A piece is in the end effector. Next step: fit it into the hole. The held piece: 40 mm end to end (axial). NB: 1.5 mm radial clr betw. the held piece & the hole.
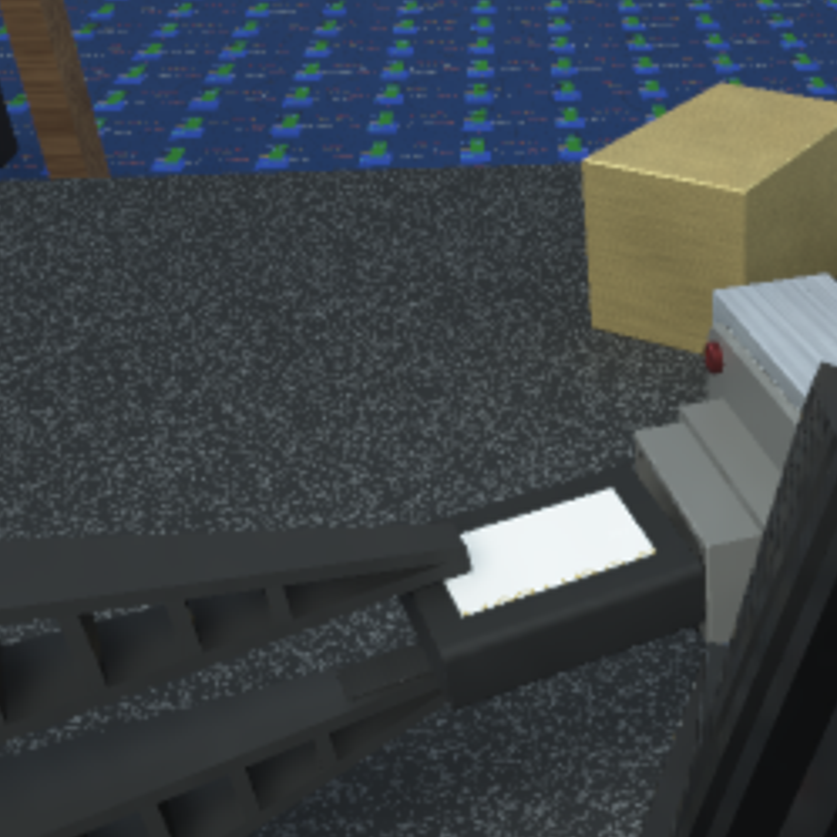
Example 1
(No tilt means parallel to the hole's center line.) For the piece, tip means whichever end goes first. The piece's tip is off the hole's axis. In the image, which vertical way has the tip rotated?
Up
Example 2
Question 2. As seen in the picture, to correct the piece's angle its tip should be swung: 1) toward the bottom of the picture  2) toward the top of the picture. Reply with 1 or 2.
1
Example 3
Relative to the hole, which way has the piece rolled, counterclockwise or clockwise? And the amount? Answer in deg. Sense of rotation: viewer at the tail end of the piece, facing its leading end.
6 deg clockwise
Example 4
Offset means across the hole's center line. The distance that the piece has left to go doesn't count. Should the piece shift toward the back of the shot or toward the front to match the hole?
Toward the back
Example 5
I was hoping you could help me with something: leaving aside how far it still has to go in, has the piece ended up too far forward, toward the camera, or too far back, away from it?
forward
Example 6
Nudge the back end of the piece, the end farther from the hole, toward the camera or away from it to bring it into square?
Away from it
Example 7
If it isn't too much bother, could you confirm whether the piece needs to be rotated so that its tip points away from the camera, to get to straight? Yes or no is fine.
No
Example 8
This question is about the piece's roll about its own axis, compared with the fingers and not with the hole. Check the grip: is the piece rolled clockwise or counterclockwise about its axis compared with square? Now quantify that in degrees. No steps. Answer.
10 deg clockwise
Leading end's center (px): (664,540)
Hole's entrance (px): (669,534)
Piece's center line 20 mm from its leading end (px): (544,579)
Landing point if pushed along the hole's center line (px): (675,538)
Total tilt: 7 deg
